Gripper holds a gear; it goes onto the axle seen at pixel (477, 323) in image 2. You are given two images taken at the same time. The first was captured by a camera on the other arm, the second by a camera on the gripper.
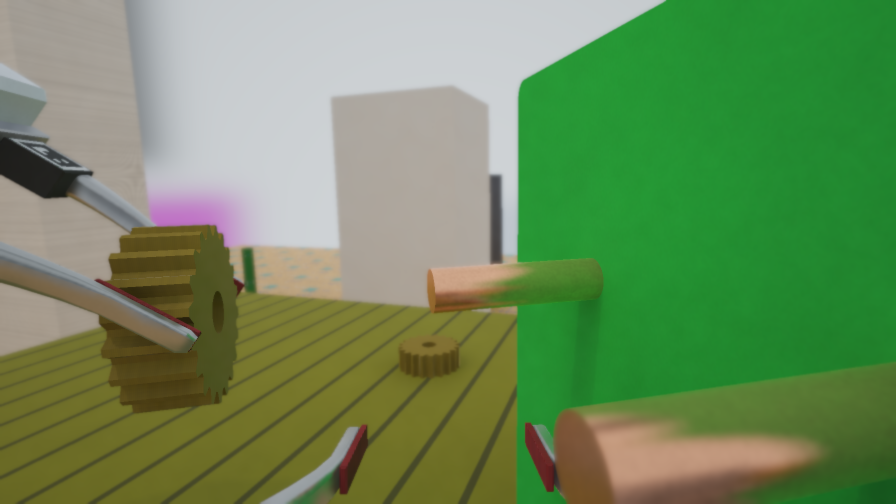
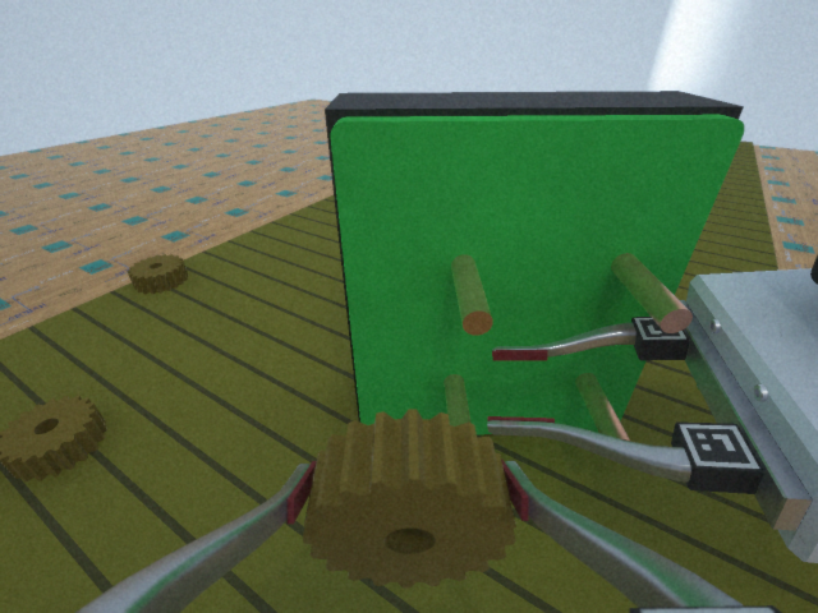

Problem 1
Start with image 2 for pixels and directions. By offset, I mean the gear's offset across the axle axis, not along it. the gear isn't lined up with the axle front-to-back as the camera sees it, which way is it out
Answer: back, away from the camera
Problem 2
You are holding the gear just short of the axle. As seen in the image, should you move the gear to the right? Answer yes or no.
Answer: Yes
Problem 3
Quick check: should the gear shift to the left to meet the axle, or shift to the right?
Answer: It should shift to the right.
